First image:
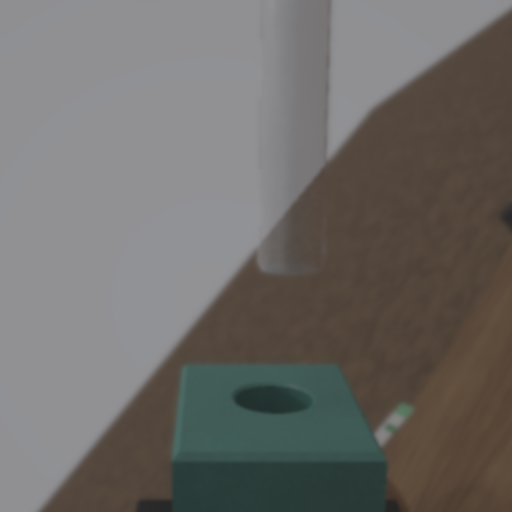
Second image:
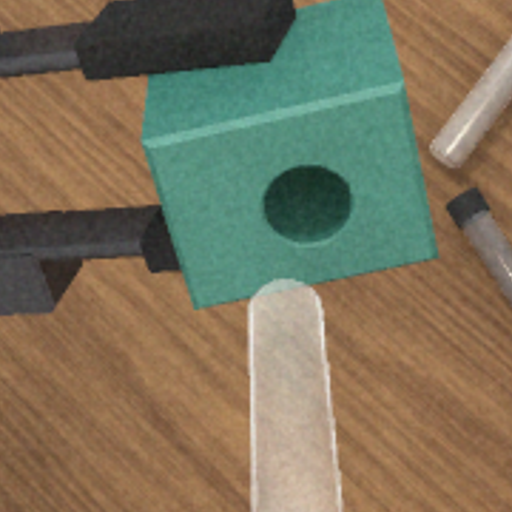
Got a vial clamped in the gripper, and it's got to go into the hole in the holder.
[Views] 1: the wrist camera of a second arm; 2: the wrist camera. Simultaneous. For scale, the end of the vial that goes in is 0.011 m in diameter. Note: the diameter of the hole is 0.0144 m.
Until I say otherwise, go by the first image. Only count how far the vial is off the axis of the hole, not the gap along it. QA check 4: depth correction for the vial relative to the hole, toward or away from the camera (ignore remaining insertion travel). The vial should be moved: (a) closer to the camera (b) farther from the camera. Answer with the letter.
b

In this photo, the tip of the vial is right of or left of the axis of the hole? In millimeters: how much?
right, 2.5 mm

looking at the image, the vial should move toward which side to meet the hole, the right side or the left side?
the left side

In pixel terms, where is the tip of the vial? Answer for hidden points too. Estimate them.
[290, 268]

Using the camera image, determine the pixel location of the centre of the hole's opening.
[273, 397]

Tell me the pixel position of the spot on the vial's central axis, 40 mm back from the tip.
[295, 16]

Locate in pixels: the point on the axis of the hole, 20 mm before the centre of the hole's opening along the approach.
[275, 291]

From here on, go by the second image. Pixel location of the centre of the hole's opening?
[308, 206]

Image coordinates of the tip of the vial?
[284, 307]

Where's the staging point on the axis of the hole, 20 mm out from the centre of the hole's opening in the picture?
[314, 270]

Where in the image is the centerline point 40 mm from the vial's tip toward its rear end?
[295, 479]

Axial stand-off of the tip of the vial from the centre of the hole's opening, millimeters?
25.2 mm

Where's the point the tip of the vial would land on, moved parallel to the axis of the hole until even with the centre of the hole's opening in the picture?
[279, 223]

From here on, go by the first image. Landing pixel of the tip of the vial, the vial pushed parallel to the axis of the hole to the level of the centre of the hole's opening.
[287, 408]
